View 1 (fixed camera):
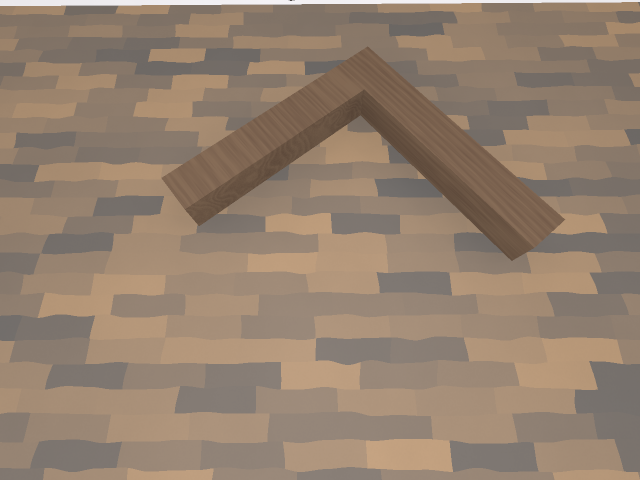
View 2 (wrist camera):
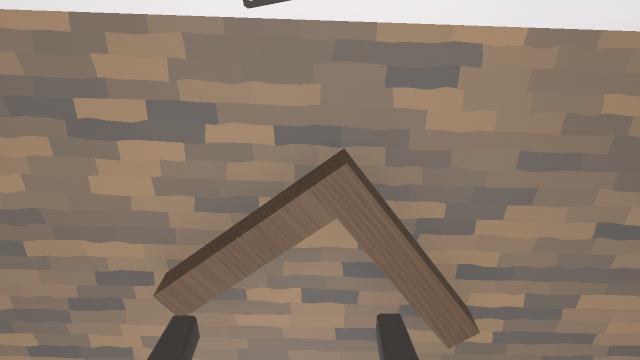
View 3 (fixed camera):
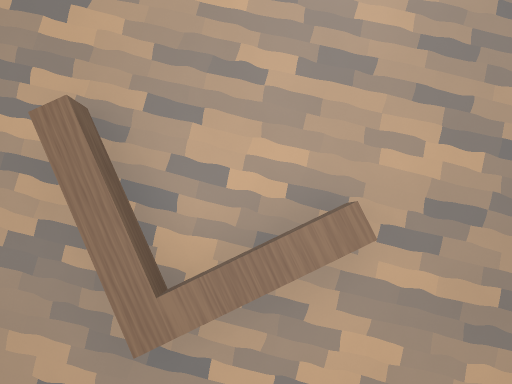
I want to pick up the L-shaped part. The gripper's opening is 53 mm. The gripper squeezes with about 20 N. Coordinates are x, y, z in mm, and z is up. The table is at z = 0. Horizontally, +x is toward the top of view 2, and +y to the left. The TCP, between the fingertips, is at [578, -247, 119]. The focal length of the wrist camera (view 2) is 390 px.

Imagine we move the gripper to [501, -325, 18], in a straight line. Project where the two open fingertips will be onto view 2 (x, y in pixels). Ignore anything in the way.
[386, 295] and [472, 294]

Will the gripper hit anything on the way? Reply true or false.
false

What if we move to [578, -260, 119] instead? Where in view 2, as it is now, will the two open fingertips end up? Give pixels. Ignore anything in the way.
[243, 327] and [420, 325]

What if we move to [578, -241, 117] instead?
[182, 321] and [357, 320]

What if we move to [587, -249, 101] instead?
[217, 264] and [377, 263]

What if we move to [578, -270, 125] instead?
[273, 341] and [459, 340]

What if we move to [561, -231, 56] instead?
[206, 250] and [320, 249]
